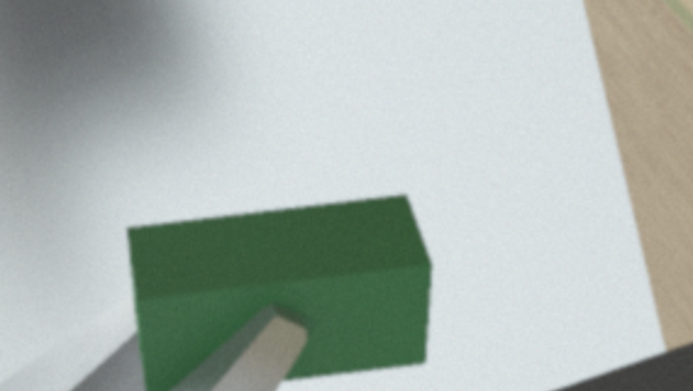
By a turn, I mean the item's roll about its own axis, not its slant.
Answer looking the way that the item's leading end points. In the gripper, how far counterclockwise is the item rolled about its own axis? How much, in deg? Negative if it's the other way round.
2
